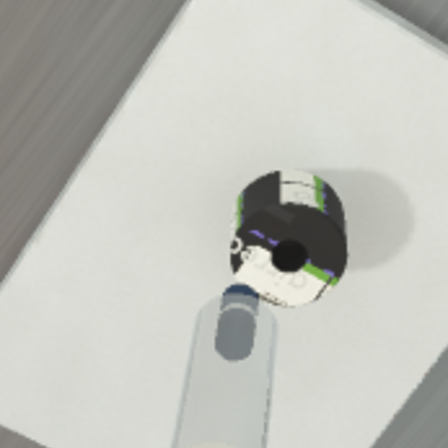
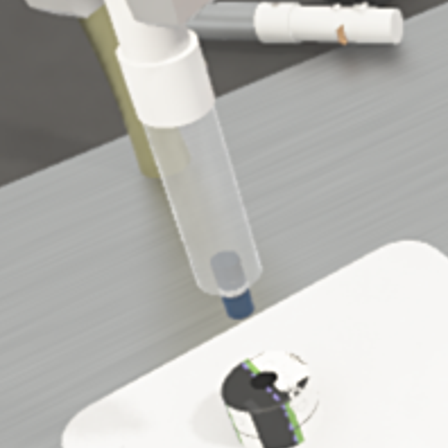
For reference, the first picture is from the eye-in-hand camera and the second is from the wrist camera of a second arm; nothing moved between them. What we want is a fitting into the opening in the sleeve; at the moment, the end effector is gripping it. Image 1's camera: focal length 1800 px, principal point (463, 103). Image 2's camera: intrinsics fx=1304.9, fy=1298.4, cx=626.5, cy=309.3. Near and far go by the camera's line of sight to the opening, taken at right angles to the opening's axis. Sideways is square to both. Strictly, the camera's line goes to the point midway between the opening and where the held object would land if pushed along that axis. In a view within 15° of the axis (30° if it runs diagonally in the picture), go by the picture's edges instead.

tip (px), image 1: (240, 298)
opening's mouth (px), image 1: (289, 256)
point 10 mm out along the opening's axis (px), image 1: (290, 293)
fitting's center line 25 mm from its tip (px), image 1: (223, 413)
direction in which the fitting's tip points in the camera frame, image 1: [-0.04, -0.38, 0.92]
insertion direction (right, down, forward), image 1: [-0.10, -0.39, 0.92]
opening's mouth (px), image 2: (264, 379)
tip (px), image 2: (240, 311)
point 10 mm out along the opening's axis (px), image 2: (248, 337)
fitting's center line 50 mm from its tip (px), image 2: (152, 32)
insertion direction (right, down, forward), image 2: [0.08, 0.75, 0.65]
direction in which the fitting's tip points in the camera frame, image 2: [0.03, 0.74, 0.67]
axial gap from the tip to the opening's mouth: 2.2 cm
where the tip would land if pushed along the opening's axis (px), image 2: (277, 410)
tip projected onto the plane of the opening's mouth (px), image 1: (242, 214)
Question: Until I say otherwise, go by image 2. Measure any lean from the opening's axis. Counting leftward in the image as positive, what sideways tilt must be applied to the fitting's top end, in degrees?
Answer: 2°
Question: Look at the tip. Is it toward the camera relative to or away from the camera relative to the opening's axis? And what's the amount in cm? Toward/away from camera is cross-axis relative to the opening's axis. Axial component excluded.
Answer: toward, 0.9 cm
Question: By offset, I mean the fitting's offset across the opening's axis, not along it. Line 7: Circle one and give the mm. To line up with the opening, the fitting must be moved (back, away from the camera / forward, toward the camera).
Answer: Back, away from the camera, 9 mm
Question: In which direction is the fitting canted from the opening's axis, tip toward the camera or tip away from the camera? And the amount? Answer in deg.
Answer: away, 3 degrees
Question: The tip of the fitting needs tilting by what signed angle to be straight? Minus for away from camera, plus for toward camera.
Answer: +3°
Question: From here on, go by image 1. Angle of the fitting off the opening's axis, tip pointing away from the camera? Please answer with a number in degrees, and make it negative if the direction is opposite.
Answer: 0
